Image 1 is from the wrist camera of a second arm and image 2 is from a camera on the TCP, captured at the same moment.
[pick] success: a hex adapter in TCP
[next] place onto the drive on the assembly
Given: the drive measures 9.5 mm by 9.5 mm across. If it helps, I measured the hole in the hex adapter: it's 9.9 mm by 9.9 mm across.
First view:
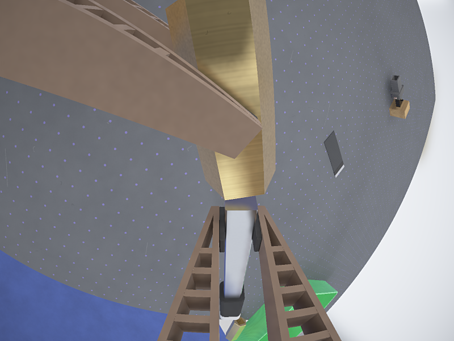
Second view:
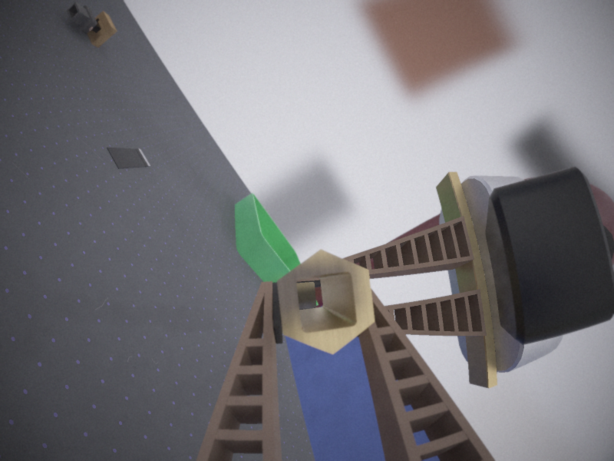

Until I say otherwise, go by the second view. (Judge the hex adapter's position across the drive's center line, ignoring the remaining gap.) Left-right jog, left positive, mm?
1.3 mm
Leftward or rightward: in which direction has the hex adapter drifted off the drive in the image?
Rightward
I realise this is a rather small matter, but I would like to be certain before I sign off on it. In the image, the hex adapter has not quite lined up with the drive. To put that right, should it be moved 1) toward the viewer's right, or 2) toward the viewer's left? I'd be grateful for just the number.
2
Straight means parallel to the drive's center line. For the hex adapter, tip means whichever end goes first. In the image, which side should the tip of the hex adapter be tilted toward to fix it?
Right
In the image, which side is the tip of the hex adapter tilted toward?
Left
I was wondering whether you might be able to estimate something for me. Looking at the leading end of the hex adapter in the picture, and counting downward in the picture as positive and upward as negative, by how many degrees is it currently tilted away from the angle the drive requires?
-9°
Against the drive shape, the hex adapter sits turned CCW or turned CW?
CCW
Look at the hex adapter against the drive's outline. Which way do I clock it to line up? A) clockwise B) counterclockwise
A
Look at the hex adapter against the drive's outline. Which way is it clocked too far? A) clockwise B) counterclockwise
B
